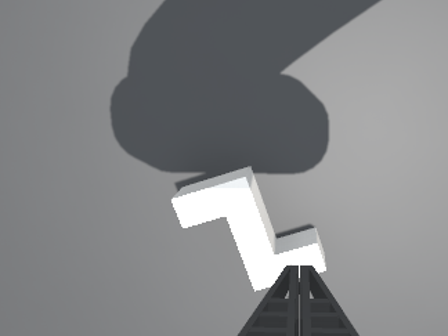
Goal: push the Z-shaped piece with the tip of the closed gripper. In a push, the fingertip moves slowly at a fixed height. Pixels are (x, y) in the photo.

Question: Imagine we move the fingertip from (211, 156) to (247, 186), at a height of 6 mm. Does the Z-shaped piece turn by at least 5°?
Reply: Yes
